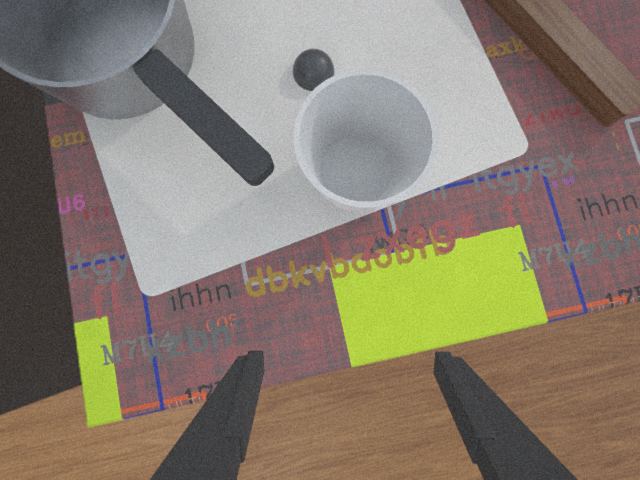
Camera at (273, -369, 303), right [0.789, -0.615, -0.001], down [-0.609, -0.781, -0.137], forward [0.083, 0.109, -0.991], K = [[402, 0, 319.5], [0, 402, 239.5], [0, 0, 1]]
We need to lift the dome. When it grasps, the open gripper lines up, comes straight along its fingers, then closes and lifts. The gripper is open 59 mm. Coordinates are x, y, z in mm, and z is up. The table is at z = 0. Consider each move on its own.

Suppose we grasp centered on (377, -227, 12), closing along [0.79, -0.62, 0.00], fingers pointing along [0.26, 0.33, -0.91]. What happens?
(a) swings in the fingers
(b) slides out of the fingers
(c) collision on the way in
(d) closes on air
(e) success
b

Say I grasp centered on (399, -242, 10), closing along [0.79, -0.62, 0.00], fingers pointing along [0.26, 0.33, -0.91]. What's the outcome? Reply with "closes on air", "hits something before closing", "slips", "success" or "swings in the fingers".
hits something before closing

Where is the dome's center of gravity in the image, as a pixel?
(313, 67)
